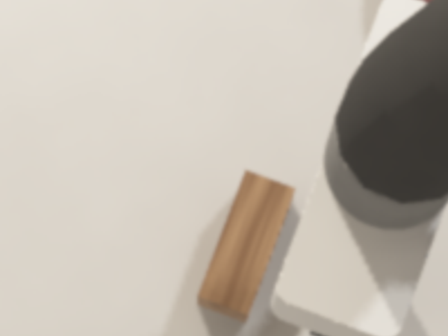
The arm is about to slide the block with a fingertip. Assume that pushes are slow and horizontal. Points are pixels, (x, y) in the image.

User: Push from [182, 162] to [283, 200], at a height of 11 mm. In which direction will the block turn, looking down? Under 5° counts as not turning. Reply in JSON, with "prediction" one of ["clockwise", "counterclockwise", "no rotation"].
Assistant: {"prediction": "clockwise"}
